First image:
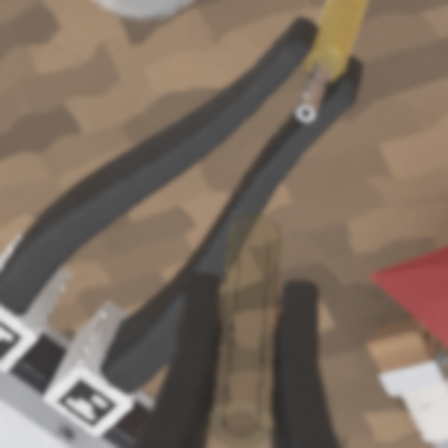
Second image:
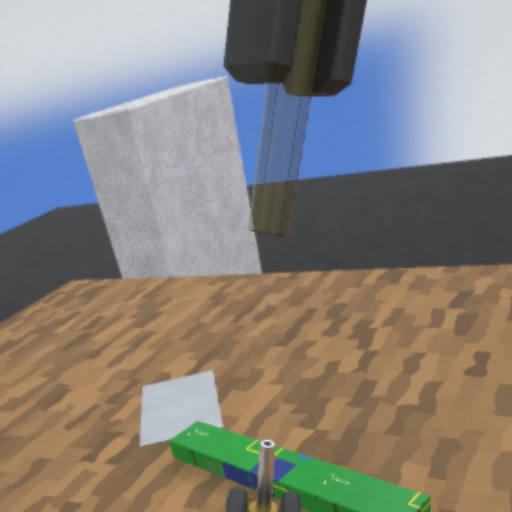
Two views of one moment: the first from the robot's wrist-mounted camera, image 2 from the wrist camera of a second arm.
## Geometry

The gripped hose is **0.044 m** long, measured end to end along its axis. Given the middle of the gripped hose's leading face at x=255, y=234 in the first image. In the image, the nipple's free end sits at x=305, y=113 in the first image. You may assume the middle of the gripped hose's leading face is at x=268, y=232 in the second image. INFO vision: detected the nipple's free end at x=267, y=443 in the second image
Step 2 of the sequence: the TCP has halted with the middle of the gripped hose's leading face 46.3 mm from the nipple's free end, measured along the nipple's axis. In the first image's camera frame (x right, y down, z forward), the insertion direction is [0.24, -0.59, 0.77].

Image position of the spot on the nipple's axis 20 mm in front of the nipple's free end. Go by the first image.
x=285, y=169

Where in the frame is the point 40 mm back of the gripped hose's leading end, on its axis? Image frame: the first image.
x=242, y=403

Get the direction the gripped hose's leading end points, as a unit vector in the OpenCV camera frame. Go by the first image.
[0.07, -0.55, 0.83]

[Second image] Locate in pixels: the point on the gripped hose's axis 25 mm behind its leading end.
x=290, y=81

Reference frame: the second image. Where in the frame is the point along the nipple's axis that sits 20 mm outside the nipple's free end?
x=272, y=366

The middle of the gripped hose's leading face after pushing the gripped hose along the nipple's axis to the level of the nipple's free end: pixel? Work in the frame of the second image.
x=257, y=433

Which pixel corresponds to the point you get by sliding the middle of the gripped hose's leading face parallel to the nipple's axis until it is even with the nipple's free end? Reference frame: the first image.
x=309, y=91

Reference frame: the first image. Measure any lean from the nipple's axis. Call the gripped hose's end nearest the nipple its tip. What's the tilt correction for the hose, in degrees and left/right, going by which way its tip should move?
9° right

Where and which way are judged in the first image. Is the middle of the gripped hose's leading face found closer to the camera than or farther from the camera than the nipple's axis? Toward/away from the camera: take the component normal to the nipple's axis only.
closer

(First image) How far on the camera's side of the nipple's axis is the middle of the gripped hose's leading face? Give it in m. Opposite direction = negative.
+0.0048

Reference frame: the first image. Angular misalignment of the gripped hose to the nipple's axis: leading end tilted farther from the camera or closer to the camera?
farther
